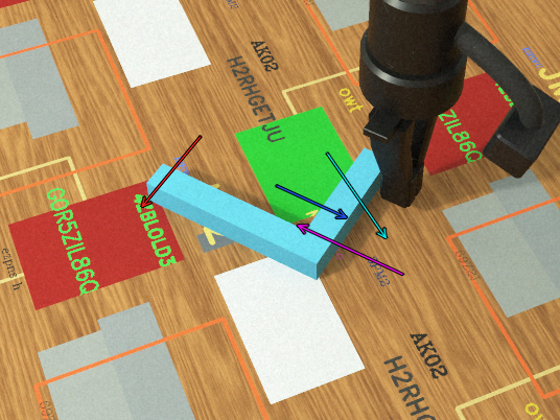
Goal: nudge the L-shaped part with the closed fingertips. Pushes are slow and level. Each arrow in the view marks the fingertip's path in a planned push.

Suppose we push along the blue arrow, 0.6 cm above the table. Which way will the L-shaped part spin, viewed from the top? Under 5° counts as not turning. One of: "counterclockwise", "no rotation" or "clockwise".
clockwise
